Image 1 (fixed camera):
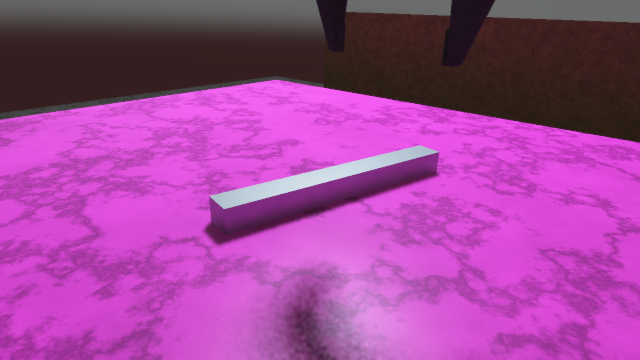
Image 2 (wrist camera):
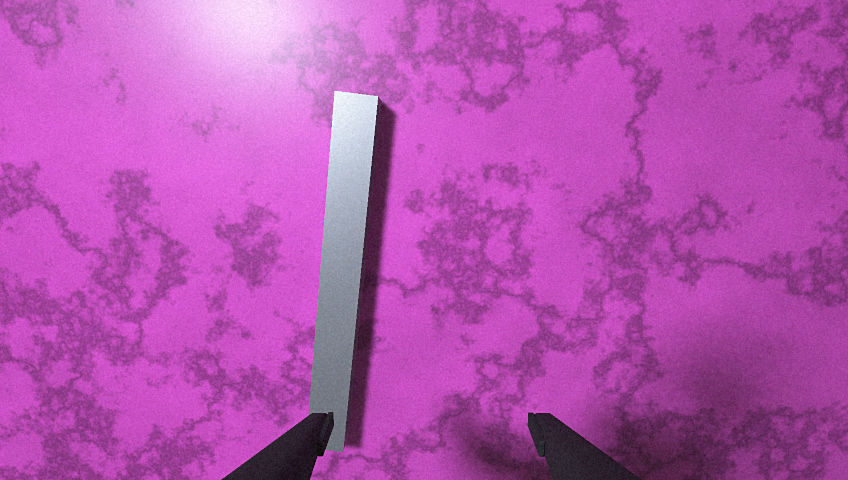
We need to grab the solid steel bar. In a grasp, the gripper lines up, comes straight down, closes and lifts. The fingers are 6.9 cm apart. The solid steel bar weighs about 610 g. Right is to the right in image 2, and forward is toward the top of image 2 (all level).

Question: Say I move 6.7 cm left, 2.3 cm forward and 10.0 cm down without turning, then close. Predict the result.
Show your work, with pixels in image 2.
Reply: Open fingertips: (252, 280) and (372, 280)
Their height above the table: 0.5 cm
Way in: clear.
The fingers overlap it by 1.3 cm from their tips.
Width at the pads: 2.2 cm
Once gripped, the pads press on it about 5° from head-on.
Weight: about 610 g
Center of mass: (342, 280), 0.1 cm horizontally from the middle of where it's gripped
The pads can hold that.
Answer: It's held firmly, and lifts cleanly.
